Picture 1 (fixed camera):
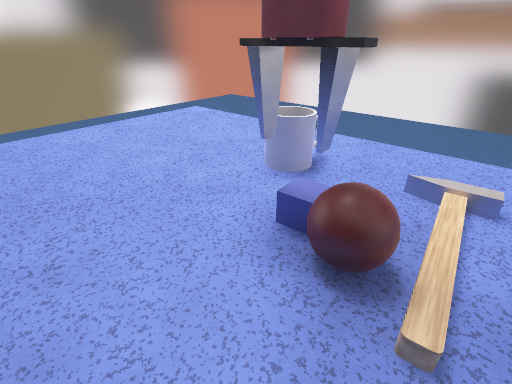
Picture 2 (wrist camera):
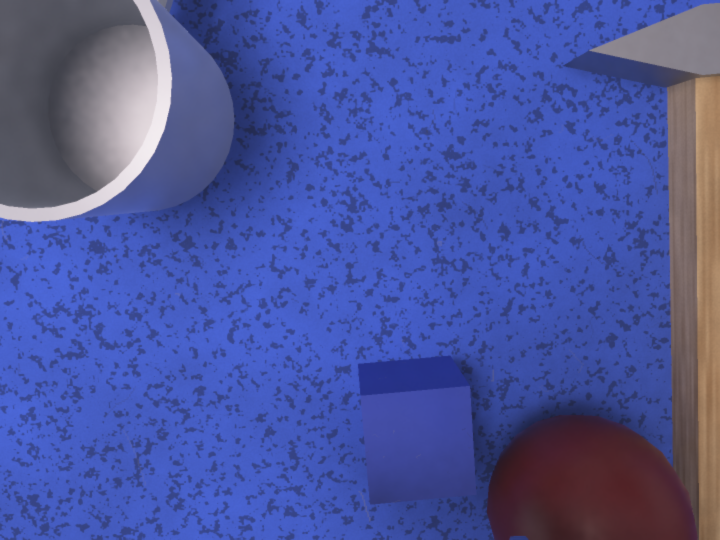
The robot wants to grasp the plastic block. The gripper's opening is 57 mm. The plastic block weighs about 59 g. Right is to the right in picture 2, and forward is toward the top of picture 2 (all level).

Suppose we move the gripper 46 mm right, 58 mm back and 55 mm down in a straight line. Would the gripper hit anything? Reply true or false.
true
